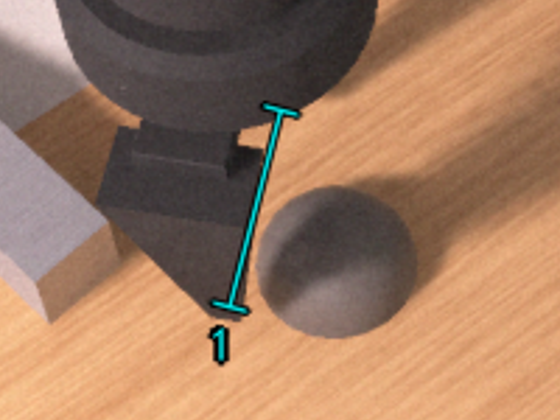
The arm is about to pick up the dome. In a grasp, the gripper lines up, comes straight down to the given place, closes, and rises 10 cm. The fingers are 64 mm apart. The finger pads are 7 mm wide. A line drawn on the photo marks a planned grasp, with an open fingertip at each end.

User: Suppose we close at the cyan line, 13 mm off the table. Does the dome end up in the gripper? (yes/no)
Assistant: no
